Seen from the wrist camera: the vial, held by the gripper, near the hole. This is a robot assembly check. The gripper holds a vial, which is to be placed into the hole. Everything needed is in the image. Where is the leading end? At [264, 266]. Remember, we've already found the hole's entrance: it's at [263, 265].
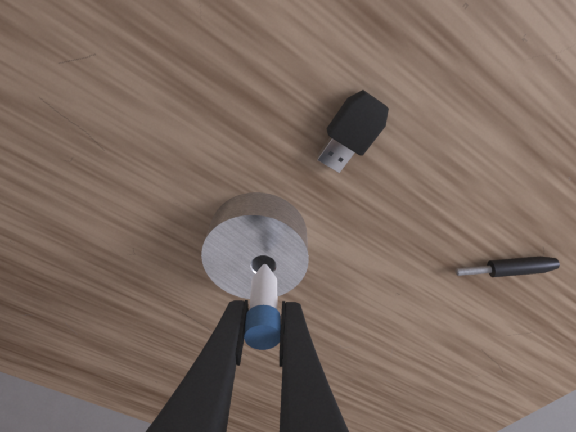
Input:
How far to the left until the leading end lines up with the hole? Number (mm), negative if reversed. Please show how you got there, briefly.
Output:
Leading end at [264, 266], hole at [263, 265]
Gap along the axis ≈ 6.4 mm
Pushed straight in, it lands at [265, 257]
Its miss has a component of 1.5 px to the right
Scale that way ≈ 2.15 px/mm
Offset = 1.5 / 2.15 = 0.7 mm
Answer: 0.7
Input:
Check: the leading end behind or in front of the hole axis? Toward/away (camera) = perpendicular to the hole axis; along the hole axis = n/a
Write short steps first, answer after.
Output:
Leading end at [264, 266], hole at [263, 265]
Gap along the axis ≈ 6.4 mm
Pushed straight in, it lands at [265, 257]
Its miss has a component of 8.2 px toward the viewer
Scale that way ≈ 1.68 px/mm
Offset = 8.2 / 1.68 = 4.9 mm
Answer: in front
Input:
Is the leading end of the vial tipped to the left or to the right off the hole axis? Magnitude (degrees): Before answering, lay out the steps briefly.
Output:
Leading end at [264, 266]
30 mm back along its center line: [263, 317]
If it were straight, that would be at [259, 317]
The difference has a component of 3.6 px to the right
At about 2.66 px/mm, that's 3.6 / 2.66 = 1.4 mm
Its back end leans asin(1.4 / 30) = 3° that way, so its leading end points to the left
Answer: 3 degrees left
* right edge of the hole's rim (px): [275, 266]
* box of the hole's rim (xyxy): [251, 256, 275, 274]
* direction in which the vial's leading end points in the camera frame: [-0.03, -0.52, 0.85]
